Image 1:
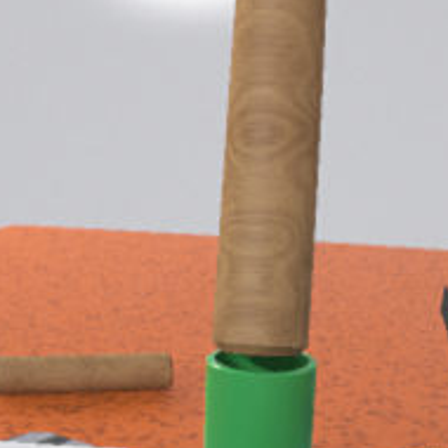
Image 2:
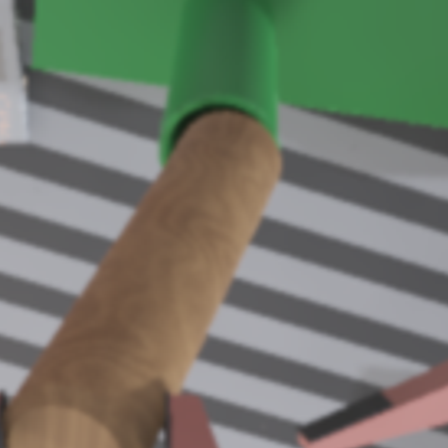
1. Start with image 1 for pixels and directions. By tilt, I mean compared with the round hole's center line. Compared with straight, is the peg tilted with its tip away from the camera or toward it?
It's tilted with its tip toward the camera.
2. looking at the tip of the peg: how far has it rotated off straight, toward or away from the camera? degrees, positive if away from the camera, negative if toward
-12°
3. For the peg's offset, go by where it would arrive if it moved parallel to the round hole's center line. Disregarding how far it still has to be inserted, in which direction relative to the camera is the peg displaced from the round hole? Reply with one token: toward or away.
toward
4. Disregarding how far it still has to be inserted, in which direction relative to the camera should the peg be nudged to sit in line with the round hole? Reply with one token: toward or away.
away
